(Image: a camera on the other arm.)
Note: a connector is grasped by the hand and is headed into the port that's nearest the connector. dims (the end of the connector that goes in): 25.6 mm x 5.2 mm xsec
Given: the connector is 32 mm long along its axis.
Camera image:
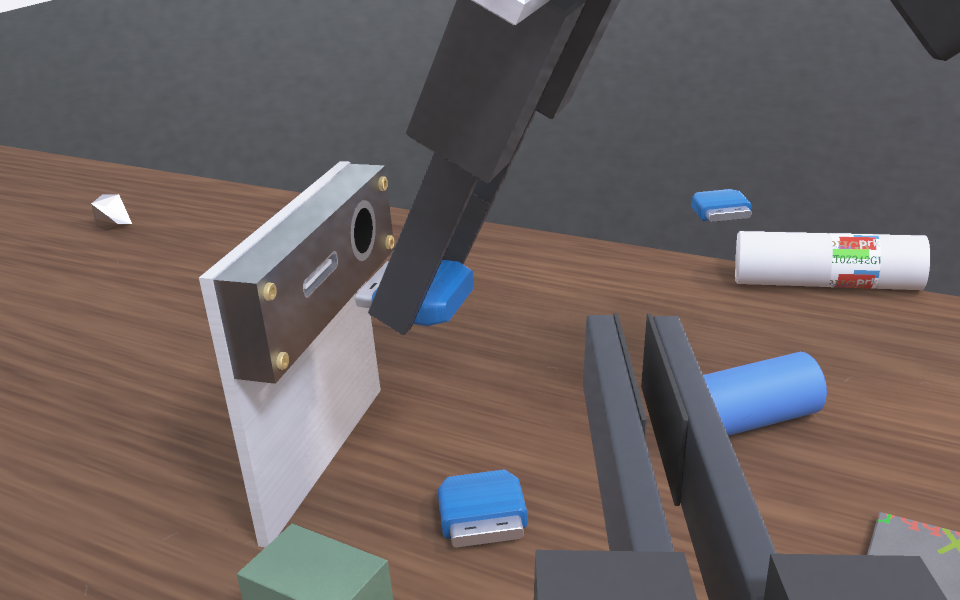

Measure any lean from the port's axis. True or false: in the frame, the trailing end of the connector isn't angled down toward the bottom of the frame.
False

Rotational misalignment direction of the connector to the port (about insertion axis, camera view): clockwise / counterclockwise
counterclockwise

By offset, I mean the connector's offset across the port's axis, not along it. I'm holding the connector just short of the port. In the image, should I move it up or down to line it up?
up

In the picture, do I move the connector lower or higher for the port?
Move it higher in the picture.

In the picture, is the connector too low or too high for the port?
It's too low in the picture.

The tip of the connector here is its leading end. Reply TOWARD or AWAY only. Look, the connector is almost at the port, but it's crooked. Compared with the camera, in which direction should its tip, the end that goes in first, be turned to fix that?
TOWARD

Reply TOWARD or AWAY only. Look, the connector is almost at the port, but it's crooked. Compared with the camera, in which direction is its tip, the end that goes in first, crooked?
AWAY

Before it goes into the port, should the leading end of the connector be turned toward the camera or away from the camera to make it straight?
toward
